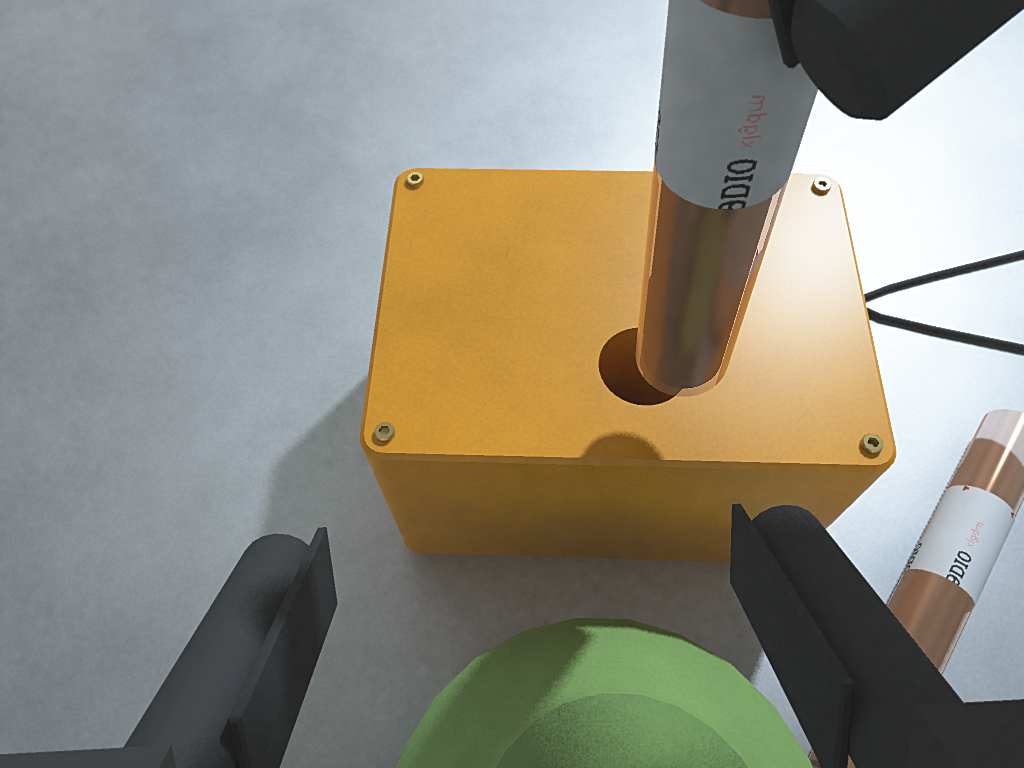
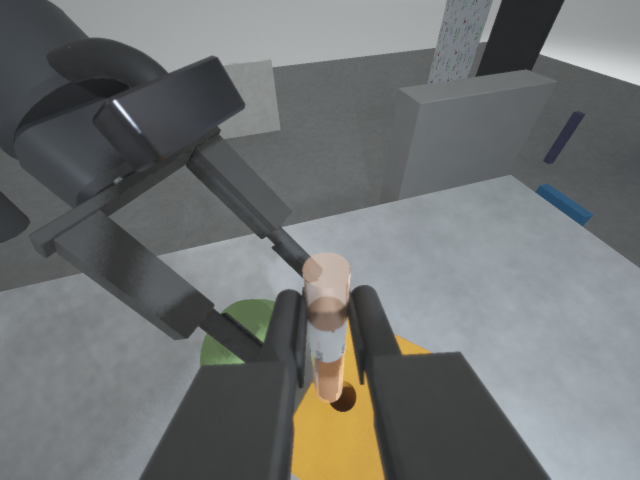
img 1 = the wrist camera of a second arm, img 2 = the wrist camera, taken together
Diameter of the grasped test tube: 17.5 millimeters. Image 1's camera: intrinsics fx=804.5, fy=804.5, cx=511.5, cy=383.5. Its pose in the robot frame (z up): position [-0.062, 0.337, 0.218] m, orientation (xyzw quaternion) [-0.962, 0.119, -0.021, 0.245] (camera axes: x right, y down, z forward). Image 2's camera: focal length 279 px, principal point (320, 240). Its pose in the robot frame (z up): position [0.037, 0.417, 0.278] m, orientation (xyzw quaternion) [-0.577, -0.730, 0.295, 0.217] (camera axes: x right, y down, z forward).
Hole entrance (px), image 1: (643, 365)
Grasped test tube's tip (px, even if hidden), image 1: (681, 357)
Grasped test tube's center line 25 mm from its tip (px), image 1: (696, 286)
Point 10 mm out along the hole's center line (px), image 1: (649, 341)
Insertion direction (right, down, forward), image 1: [0.02, 0.48, 0.88]
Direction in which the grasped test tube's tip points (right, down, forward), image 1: [0.09, 0.44, 0.90]
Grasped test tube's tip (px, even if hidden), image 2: (328, 388)
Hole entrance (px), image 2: (342, 395)
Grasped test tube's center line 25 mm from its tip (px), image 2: (328, 371)
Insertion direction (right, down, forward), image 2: [0.02, 0.68, 0.73]
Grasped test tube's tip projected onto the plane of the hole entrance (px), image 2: (328, 395)
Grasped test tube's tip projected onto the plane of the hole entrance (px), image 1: (667, 399)
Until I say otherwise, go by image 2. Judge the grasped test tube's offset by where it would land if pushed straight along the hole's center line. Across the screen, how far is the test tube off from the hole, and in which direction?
9.3 mm to the left
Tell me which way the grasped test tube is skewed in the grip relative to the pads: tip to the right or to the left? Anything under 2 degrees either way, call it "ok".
ok
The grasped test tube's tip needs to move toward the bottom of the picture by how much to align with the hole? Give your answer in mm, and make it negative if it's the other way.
-0.1
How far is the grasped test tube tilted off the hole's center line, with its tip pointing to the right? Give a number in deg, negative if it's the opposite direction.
0
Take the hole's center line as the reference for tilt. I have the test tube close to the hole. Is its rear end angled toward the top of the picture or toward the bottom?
Top
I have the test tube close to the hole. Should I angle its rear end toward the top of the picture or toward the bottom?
Bottom
